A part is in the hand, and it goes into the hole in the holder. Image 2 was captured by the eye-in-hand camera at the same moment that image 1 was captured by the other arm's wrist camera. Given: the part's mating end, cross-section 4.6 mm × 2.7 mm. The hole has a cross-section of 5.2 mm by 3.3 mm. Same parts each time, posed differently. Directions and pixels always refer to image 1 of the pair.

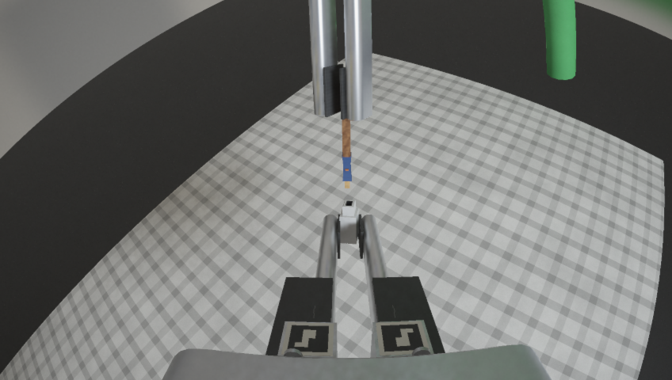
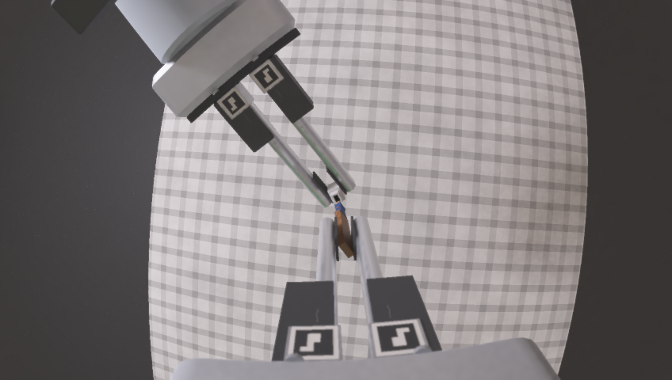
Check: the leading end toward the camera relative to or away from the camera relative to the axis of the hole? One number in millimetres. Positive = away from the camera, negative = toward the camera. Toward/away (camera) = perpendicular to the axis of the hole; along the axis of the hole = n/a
+1.8
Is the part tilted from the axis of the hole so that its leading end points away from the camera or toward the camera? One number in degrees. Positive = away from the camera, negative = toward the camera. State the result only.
-4
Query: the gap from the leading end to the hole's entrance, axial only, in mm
9.4 mm

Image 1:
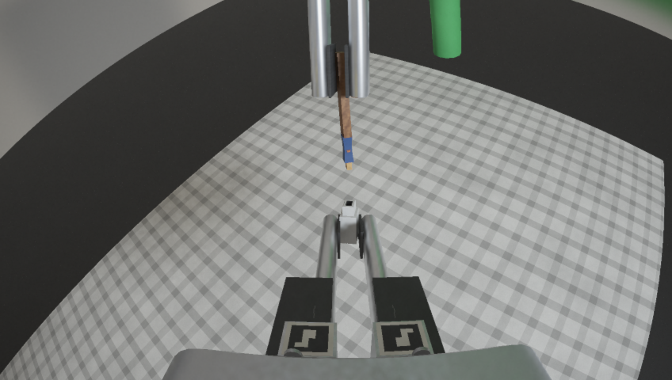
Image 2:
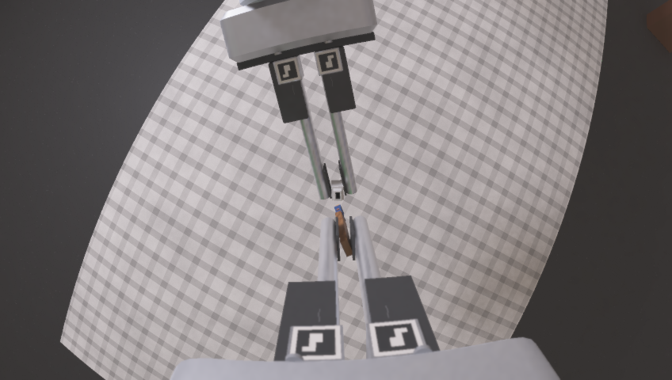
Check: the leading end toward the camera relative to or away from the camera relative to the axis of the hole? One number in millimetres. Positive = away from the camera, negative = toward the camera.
+1.9
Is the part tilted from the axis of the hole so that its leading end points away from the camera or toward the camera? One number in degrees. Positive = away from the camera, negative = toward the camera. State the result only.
-1
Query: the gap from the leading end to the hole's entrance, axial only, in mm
20.4 mm
